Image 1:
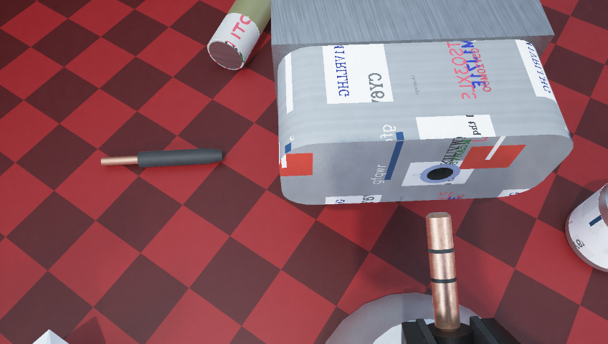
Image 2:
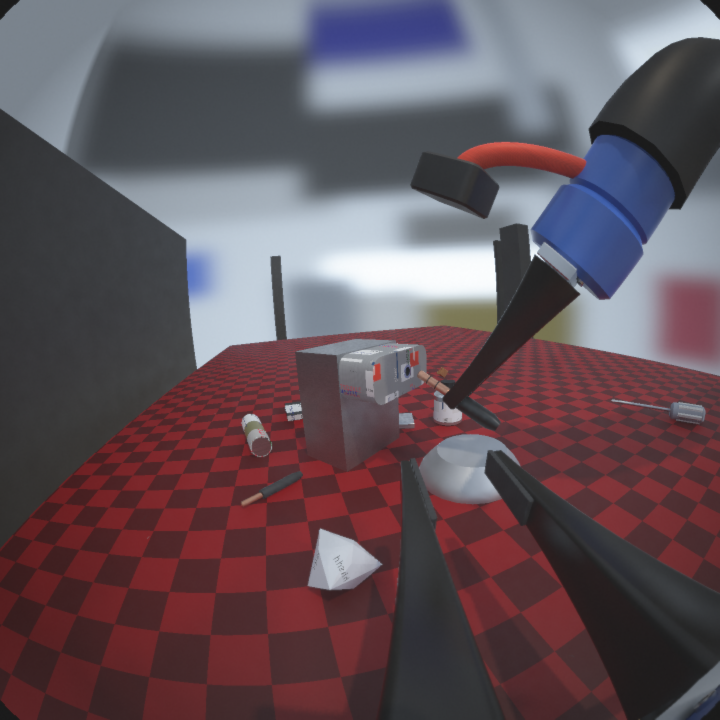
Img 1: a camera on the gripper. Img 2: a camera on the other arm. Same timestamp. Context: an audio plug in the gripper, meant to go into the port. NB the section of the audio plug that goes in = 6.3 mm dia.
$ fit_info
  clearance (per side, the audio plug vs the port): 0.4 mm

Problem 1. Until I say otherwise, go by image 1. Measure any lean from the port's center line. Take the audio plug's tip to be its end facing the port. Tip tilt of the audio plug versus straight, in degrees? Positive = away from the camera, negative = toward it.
-27°
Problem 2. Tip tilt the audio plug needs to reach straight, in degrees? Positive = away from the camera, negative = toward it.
+27°
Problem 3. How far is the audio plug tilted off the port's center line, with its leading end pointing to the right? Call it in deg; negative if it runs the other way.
7
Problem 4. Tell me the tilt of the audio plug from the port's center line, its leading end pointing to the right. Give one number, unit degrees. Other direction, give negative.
7
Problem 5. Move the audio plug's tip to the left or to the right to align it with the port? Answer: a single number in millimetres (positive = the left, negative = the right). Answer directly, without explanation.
-3
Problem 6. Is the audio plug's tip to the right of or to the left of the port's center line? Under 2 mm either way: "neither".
left
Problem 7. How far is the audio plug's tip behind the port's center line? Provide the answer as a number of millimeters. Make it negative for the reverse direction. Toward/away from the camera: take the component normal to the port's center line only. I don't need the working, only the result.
-1
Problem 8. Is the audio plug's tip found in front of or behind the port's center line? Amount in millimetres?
1 mm in front
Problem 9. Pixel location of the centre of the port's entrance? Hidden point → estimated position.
(439, 173)
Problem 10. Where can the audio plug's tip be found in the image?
(437, 212)
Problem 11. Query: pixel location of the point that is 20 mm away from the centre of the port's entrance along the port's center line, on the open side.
(455, 243)
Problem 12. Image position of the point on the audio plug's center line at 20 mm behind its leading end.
(444, 290)
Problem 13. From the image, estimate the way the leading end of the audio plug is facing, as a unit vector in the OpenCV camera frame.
[-0.08, -1.00, 0.02]
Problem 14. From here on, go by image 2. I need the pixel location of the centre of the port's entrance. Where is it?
(407, 371)
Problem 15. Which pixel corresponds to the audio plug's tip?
(418, 373)
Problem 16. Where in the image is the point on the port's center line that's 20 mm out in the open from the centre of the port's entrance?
(430, 373)
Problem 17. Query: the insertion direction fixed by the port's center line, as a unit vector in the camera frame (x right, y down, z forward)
[-0.76, -0.07, 0.64]
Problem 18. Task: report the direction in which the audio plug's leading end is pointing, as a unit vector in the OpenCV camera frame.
[-0.73, -0.51, 0.45]
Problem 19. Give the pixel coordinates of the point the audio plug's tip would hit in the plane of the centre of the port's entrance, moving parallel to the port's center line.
(405, 371)
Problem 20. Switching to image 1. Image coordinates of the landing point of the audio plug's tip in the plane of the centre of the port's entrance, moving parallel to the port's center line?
(429, 173)
